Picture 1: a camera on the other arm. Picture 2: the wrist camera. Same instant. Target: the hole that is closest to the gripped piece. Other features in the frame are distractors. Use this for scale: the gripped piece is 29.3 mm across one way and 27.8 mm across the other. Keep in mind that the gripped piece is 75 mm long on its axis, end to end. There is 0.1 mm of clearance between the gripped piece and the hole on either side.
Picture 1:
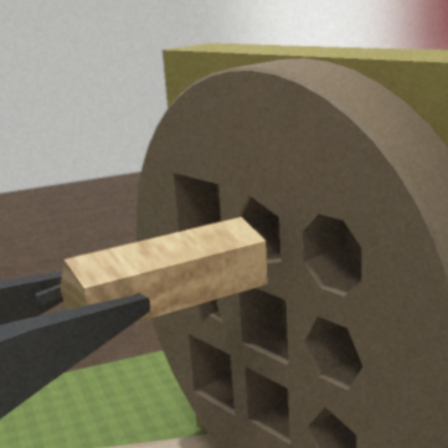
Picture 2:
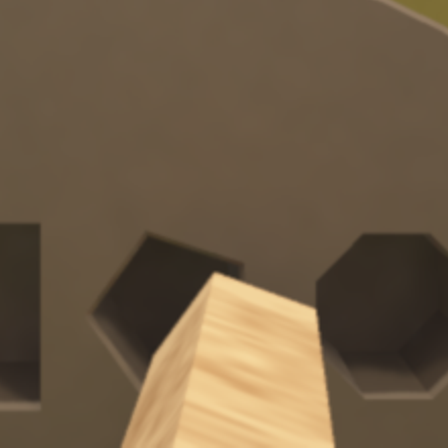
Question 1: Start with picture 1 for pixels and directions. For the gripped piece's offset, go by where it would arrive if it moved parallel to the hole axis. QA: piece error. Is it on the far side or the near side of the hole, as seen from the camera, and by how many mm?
Near side, 9 mm

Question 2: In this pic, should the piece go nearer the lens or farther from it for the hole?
Farther

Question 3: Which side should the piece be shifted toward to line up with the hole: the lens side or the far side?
the far side

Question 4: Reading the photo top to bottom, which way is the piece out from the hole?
Toward the bottom

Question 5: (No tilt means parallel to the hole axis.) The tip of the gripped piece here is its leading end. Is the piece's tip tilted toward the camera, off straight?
Yes.

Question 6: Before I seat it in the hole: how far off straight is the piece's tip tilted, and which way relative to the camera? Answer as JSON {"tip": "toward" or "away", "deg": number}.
{"tip": "toward", "deg": 6.8}

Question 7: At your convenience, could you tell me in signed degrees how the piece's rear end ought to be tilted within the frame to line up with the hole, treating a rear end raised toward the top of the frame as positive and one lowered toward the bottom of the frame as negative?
-3.5°
